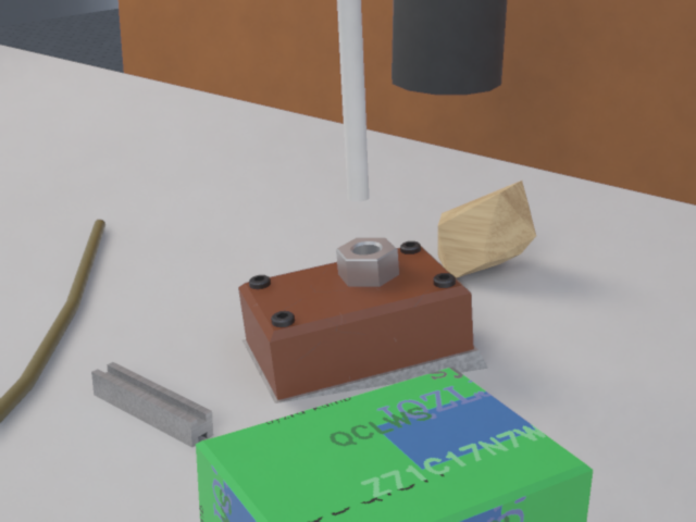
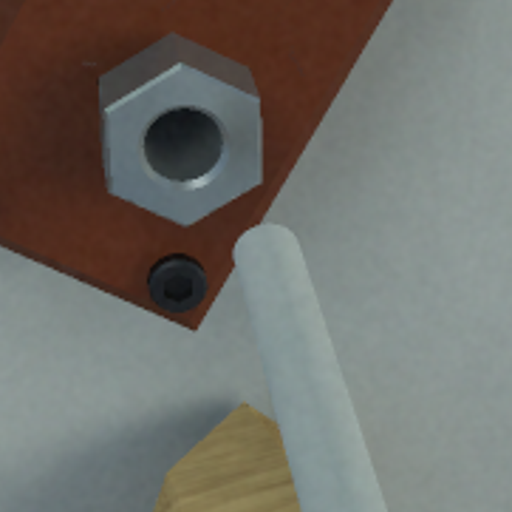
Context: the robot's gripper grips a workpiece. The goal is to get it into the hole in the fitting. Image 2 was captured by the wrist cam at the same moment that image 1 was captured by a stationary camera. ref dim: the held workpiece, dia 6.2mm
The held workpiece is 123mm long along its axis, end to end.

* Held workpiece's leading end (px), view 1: (358, 198)
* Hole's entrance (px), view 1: (366, 248)
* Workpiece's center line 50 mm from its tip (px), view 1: (349, 18)
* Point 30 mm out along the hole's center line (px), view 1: (357, 146)
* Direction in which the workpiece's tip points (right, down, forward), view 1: [0.05, 0.93, 0.36]
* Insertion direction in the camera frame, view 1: [0.09, 0.90, 0.42]
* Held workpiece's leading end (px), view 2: (266, 252)
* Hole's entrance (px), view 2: (183, 148)
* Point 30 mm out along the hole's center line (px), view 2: (222, 303)
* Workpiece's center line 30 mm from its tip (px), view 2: (329, 463)
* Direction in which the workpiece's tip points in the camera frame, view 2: [-0.04, -0.40, 0.92]
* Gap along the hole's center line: 11.9 mm
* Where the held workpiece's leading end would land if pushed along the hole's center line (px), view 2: (248, 194)
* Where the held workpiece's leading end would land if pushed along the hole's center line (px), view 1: (362, 236)

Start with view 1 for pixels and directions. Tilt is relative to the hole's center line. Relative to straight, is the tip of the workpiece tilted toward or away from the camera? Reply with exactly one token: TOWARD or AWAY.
TOWARD

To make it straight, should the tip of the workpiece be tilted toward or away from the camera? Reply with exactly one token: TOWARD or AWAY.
AWAY

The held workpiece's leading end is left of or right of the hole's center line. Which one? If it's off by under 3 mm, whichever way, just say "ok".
ok

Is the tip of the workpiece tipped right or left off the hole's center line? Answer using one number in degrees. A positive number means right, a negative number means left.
-2

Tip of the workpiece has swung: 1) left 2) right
1

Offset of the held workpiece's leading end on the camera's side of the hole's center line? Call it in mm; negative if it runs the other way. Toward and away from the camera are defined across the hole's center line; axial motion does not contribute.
-8.3

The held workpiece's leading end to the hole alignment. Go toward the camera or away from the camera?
Toward
